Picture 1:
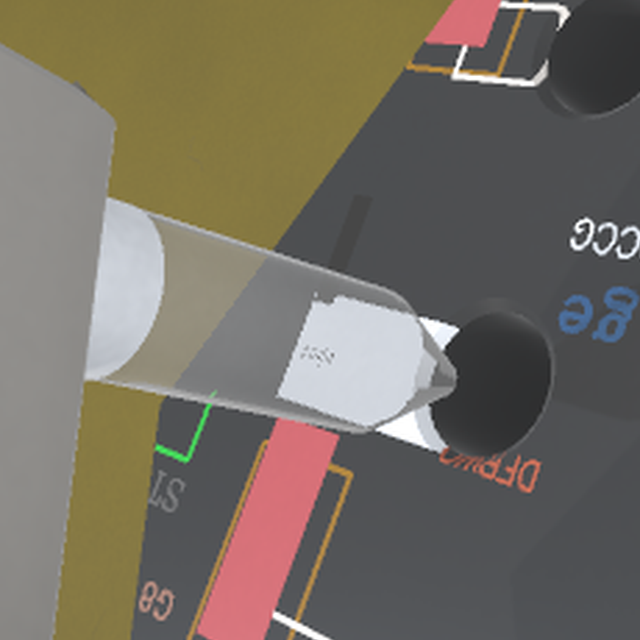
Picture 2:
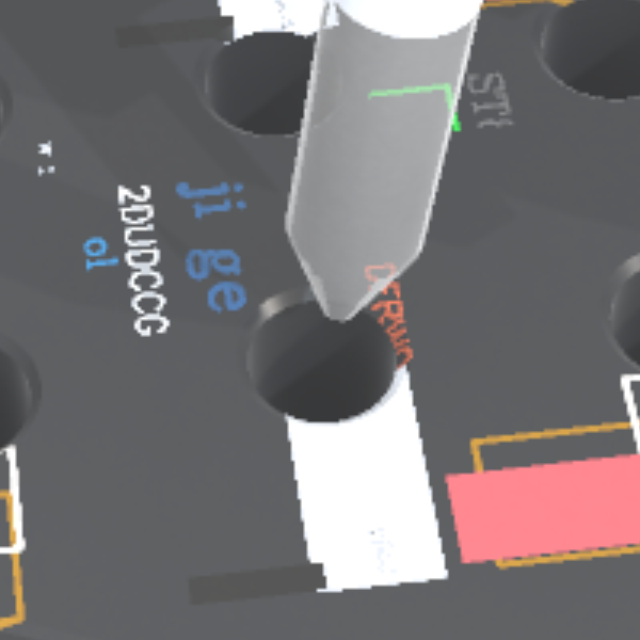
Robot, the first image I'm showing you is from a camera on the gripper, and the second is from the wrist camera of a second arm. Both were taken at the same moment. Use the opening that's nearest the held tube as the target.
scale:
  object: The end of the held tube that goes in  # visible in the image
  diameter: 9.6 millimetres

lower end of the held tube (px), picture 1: (443, 379)
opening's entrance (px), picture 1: (481, 380)
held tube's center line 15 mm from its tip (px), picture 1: (299, 341)
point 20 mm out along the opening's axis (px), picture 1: (295, 291)
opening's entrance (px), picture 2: (322, 354)
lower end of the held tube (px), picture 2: (338, 308)
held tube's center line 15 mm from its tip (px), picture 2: (368, 162)
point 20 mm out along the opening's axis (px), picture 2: (328, 180)
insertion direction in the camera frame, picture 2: [0.04, 0.52, 0.85]
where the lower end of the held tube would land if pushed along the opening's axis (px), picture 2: (337, 345)
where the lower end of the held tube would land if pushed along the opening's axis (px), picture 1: (482, 397)
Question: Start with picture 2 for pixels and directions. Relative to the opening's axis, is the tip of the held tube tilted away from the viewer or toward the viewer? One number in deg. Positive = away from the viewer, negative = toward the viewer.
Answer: -5
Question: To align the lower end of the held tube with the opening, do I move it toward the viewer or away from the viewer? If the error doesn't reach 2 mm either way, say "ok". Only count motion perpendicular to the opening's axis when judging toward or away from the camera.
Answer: ok
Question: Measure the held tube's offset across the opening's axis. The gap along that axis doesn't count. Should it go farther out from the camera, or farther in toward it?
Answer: Farther in toward the camera, 0.8 mm.
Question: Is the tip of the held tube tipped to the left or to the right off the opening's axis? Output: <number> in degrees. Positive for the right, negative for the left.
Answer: -6
